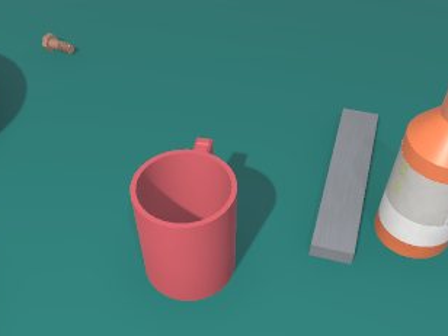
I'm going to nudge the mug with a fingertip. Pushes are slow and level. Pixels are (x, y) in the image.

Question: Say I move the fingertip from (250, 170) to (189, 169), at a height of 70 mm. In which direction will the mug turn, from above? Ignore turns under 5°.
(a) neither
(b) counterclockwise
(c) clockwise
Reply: b
